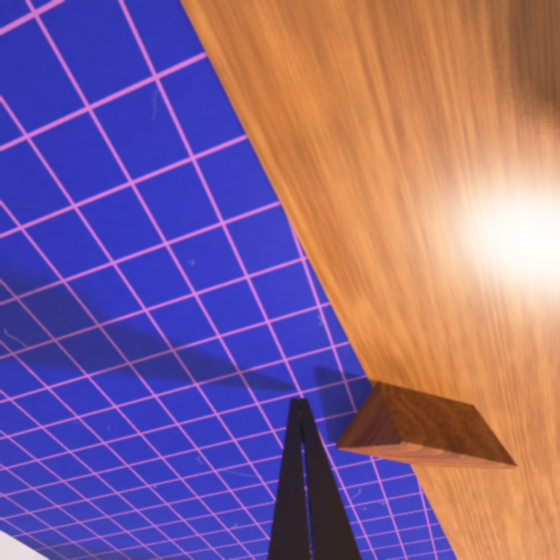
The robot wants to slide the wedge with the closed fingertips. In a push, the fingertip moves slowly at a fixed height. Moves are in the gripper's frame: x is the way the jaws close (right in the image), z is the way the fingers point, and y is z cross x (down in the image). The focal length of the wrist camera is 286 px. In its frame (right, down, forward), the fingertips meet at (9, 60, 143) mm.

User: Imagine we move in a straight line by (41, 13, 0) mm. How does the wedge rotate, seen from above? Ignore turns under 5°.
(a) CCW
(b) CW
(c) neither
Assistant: c

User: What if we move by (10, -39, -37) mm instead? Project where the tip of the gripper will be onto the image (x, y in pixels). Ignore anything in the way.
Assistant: (340, 409)

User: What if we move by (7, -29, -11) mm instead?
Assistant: (318, 373)
